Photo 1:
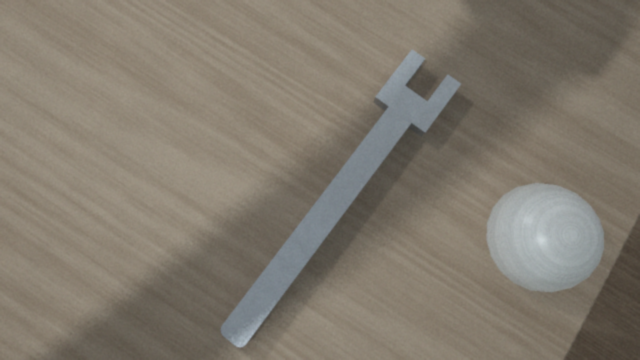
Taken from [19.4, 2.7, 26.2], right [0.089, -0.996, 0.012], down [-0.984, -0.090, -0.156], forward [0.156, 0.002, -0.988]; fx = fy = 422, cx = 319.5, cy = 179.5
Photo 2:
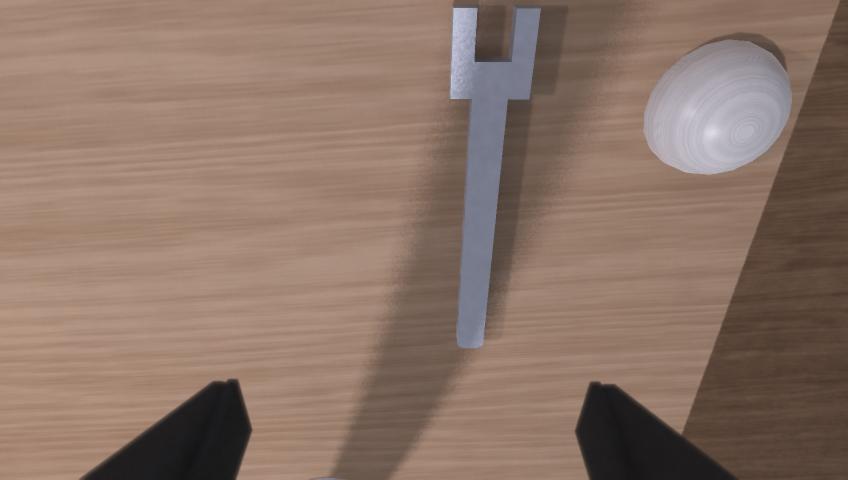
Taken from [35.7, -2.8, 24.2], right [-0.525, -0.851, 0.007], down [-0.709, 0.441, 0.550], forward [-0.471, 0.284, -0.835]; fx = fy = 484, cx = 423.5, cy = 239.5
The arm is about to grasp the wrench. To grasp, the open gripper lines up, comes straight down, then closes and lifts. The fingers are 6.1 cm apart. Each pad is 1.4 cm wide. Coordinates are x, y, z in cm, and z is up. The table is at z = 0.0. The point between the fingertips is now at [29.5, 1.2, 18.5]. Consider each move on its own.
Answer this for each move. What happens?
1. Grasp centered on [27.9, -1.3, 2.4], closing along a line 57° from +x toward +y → The fingers miss it, and close on air.
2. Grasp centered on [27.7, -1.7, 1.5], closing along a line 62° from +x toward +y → The fingers miss it, and close on air.
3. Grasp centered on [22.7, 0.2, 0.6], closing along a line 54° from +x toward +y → It's held firmly, and lifts cleanly.
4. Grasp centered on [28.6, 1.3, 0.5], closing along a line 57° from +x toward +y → A finger hits the wrench on the way in.
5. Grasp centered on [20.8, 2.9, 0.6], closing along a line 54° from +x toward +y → It's held firmly, and lifts cleanly.
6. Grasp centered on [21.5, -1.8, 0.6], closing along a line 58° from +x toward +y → A finger hits the wrench on the way in.
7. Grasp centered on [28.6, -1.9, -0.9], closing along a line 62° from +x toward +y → A finger hits the table on the way in.
